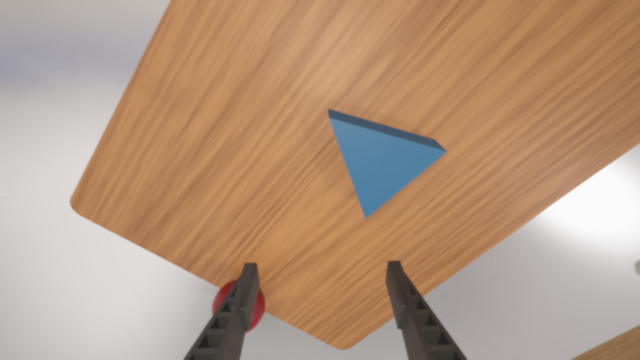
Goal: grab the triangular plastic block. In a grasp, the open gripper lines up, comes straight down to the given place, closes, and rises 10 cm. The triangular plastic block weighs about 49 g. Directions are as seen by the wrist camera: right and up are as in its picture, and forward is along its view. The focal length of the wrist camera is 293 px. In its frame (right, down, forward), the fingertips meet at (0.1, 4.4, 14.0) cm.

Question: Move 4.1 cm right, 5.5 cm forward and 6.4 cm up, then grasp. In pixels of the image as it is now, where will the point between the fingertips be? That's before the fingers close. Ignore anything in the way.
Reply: (382, 150)

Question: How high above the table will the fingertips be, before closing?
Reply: 1.2 cm

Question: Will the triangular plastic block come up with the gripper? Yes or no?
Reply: No

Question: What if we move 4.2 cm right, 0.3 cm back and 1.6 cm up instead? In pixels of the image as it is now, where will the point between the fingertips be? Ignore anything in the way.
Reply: (412, 241)

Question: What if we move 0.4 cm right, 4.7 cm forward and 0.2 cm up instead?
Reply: (327, 246)

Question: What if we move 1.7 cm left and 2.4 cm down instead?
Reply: (286, 321)

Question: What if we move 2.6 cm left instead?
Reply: (267, 272)

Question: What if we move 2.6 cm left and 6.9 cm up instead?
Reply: (268, 127)

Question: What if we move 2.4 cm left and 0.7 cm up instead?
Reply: (272, 257)

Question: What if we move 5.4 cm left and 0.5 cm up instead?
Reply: (210, 262)

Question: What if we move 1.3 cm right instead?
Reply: (349, 272)
